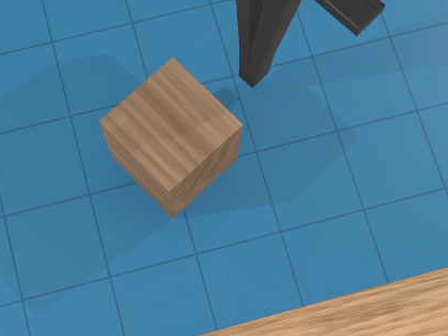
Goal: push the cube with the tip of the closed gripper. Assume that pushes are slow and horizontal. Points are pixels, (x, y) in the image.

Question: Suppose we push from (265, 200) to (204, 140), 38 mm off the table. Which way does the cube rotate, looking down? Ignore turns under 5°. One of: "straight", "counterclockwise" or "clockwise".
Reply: counterclockwise
